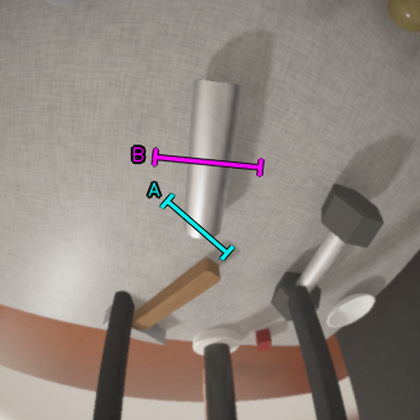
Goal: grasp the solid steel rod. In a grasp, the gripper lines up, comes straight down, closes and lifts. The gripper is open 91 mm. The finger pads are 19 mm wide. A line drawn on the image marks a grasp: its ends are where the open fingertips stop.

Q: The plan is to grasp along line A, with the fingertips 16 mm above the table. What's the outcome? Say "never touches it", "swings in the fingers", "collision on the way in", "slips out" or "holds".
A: slips out
